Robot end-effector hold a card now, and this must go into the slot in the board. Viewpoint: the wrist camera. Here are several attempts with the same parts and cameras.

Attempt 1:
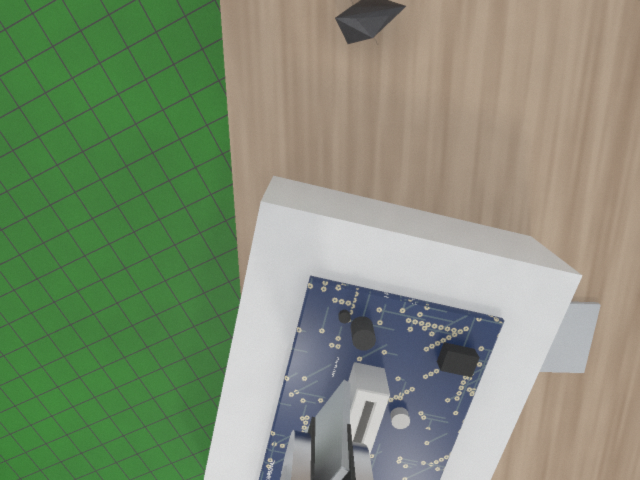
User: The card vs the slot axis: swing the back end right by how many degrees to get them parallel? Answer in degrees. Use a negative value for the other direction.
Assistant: 4
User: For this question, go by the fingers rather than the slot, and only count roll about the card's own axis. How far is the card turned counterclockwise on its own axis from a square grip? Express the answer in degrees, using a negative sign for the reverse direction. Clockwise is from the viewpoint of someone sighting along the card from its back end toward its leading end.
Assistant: -19
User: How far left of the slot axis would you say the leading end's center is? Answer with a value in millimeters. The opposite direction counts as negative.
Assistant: 9.9
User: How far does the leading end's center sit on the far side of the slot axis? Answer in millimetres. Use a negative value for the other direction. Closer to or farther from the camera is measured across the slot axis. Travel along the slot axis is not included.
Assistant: -11.9
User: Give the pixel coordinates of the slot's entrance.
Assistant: (359,435)
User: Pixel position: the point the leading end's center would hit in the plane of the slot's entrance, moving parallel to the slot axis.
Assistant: (324,404)

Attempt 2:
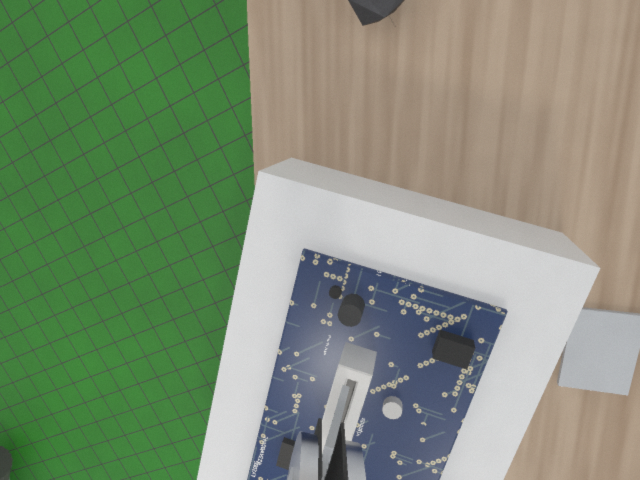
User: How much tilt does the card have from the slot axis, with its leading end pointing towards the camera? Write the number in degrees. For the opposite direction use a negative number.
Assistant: -8
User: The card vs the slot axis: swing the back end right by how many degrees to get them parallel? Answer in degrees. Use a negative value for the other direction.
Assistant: 0
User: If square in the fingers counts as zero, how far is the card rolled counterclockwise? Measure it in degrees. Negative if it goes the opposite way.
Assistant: -2
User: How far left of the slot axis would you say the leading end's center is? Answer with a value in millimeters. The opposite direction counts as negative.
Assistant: 1.2
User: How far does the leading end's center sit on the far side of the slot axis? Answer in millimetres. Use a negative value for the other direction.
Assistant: 1.5
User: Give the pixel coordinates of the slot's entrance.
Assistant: (341,415)
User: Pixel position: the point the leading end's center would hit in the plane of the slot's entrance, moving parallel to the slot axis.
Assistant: (336,418)

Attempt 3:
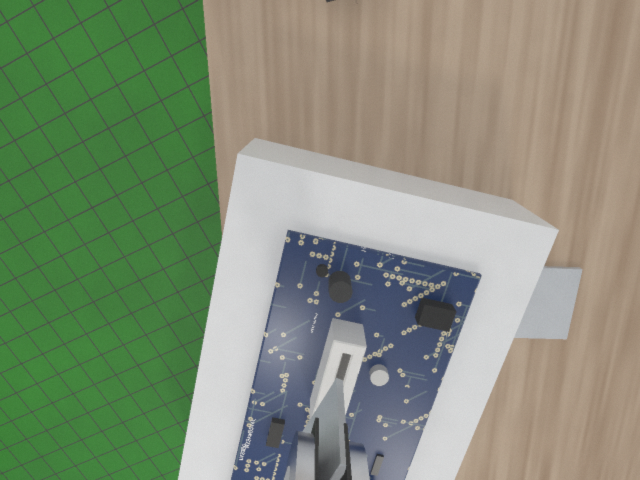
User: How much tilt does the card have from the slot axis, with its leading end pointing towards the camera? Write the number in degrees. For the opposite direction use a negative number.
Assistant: 0
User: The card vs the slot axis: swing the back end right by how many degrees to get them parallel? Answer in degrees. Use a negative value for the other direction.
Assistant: 0
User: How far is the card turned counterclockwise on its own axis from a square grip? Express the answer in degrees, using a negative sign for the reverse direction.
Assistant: -14
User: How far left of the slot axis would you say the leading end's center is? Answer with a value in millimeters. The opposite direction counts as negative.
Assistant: 5.2
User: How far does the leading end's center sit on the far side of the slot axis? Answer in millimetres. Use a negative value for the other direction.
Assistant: 1.7
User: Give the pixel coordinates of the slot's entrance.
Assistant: (336,388)
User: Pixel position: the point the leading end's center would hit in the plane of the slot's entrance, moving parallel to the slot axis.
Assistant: (320,393)

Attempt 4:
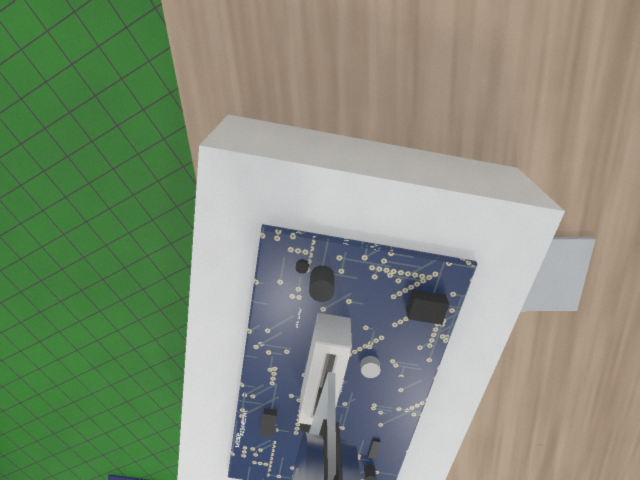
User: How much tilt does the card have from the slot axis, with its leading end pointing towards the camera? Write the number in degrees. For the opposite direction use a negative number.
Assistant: 0
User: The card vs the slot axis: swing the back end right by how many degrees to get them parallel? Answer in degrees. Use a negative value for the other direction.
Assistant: 0
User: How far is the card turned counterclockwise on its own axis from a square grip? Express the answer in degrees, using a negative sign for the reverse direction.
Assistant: 0
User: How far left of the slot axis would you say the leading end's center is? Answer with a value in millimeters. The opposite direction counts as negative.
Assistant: 0.4
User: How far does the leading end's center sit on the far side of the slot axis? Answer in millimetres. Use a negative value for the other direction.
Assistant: 3.4
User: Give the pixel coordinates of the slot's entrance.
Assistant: (323,387)
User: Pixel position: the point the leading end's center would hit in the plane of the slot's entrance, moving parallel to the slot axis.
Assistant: (322,396)

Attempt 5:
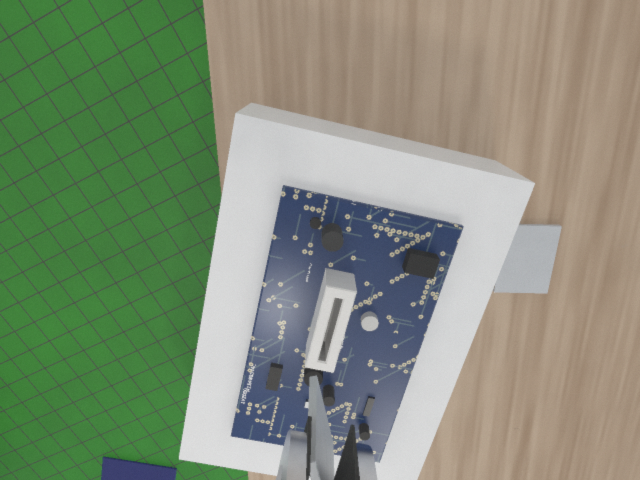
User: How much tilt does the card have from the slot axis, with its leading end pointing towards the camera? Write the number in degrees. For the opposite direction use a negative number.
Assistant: -2
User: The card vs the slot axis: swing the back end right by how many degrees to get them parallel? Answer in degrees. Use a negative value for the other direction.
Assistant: 0
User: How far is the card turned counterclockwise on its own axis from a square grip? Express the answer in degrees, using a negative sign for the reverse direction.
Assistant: 25
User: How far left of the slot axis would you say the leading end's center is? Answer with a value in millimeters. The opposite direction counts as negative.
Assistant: 3.2
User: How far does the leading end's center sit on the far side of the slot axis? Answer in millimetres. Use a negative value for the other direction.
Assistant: 11.3
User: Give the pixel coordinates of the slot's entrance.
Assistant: (330,331)
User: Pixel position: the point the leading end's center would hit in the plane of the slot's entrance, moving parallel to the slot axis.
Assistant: (321,360)

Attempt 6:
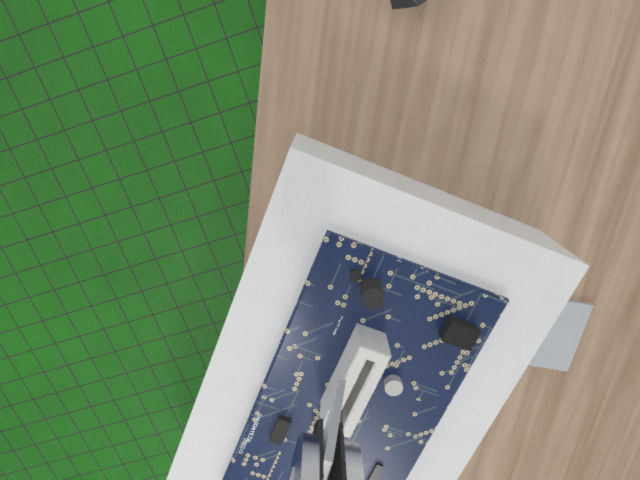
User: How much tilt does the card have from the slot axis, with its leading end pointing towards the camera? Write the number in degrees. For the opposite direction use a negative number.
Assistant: -3
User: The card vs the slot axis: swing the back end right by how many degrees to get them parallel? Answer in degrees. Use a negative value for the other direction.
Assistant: 8
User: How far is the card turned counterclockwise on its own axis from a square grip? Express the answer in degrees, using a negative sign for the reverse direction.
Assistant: 0
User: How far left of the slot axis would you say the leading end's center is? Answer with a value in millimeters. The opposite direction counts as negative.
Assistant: 7.0
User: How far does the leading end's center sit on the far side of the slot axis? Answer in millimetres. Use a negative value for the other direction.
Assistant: 0.8
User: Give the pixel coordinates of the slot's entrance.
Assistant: (354,394)
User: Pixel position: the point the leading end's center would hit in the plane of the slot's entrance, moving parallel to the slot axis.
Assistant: (332,398)

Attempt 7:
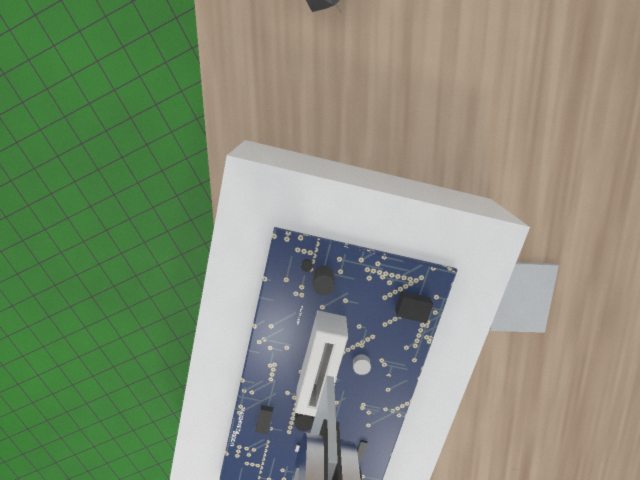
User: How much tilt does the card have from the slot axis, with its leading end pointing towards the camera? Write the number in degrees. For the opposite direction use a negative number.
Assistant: 0
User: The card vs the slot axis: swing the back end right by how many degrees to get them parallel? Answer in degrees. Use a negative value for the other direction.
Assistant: 0
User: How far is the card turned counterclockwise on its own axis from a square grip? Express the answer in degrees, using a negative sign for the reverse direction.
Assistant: 0
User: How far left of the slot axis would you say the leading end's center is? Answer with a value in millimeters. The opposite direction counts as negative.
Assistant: 0.0
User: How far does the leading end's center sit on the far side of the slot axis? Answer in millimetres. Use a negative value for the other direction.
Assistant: 0.0
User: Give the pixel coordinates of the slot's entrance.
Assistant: (320,376)
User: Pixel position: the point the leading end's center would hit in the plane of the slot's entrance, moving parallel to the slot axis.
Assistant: (320,376)

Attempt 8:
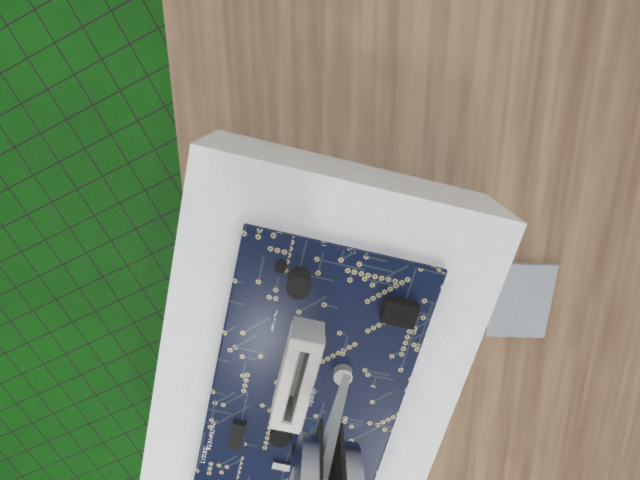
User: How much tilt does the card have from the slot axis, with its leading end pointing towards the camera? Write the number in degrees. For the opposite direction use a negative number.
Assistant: 10
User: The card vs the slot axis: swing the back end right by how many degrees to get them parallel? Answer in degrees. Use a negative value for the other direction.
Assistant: 12
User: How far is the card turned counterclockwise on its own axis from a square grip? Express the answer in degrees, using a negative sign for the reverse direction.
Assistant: 1
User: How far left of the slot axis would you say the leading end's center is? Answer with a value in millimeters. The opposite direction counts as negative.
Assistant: -12.2
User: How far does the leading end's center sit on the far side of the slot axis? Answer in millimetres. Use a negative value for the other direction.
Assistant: 2.5
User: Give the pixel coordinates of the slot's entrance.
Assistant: (295,389)
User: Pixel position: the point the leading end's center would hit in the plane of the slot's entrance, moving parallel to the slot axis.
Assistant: (337,396)
